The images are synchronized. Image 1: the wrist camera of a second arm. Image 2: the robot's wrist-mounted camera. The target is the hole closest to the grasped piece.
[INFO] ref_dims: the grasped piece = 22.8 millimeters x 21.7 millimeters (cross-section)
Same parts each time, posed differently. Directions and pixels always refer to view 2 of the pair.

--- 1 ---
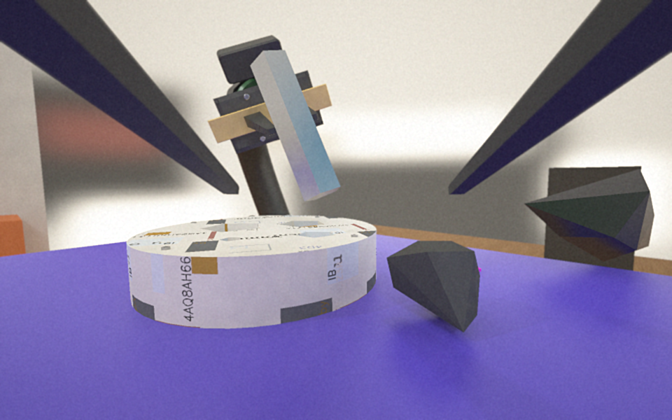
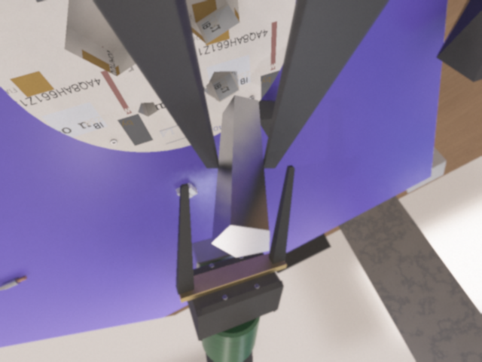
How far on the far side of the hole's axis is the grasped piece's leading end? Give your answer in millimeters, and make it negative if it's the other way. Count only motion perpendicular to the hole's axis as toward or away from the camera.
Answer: +2.9
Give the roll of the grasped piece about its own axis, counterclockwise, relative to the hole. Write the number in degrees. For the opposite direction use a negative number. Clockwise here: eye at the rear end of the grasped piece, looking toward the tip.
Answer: -2
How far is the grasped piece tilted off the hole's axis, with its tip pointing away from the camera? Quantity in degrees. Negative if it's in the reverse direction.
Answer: +18
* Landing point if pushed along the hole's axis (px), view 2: [229, 86]

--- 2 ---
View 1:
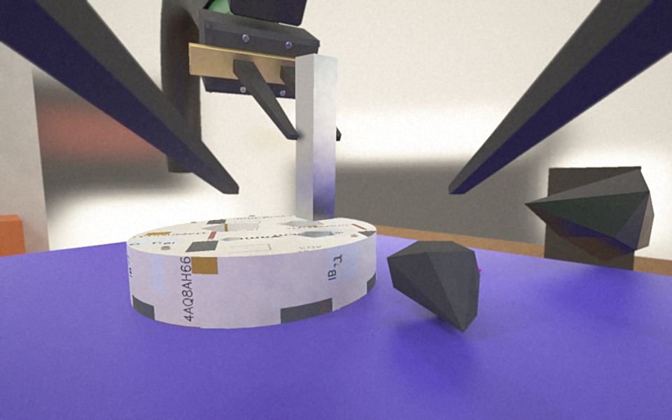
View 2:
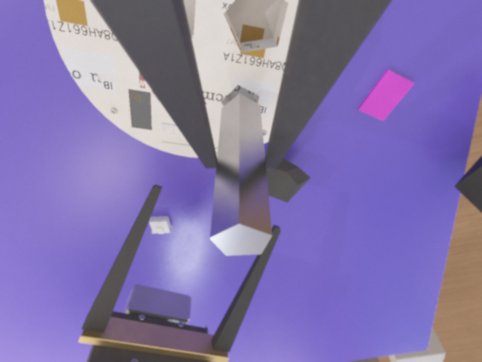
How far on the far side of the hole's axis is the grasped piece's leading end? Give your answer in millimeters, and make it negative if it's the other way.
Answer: -0.2
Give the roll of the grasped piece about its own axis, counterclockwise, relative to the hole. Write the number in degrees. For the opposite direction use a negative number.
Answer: -3
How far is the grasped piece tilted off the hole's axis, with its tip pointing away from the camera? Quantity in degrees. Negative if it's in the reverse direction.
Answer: -7
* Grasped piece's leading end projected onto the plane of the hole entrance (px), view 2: [241, 104]

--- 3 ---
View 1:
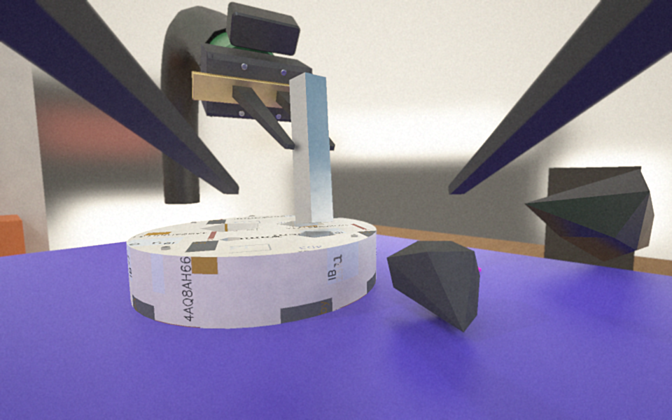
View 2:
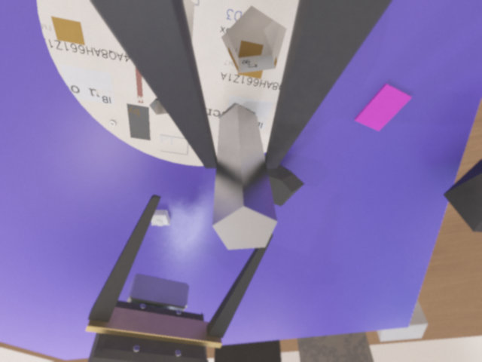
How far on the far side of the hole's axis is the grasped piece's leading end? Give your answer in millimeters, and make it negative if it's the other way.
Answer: -2.4
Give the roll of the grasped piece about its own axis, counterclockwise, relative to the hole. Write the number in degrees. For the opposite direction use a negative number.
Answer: -4
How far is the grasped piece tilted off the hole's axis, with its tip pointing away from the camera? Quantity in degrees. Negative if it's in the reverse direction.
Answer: +9
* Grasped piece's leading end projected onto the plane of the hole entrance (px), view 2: [238, 117]
